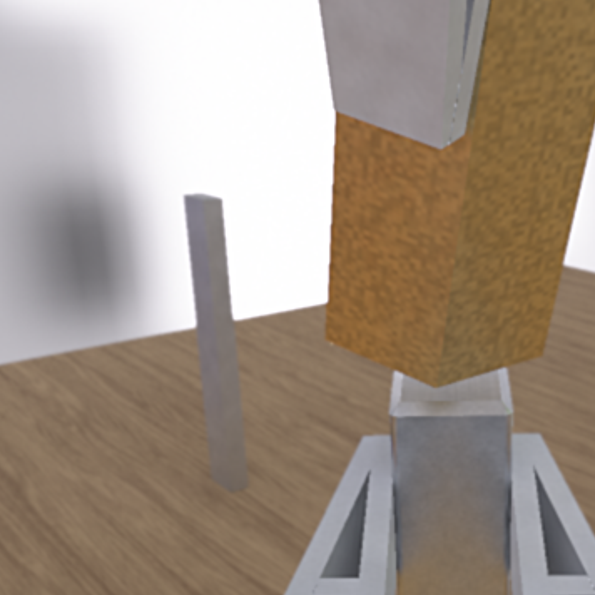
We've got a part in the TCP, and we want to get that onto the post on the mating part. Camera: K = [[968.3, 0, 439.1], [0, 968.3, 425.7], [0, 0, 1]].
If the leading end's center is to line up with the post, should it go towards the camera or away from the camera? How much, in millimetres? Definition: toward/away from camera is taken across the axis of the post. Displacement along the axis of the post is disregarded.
Towards, 4.1 mm

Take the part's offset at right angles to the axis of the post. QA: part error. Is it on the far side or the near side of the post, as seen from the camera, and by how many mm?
Far side, 4.1 mm

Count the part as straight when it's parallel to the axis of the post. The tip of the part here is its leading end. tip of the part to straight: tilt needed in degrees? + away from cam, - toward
-15°

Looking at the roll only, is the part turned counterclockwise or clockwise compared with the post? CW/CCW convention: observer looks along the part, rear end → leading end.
Counterclockwise

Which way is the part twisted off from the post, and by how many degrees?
Counterclockwise, 2°
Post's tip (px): (450, 380)
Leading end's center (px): (433, 313)
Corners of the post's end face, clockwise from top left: (402, 362), (497, 360), (503, 400), (398, 402)
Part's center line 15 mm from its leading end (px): (449, 188)
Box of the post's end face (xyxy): [398, 360, 503, 402]
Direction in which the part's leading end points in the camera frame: [-0.11, 0.74, 0.66]
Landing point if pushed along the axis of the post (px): (434, 365)
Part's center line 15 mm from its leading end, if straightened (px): (430, 173)
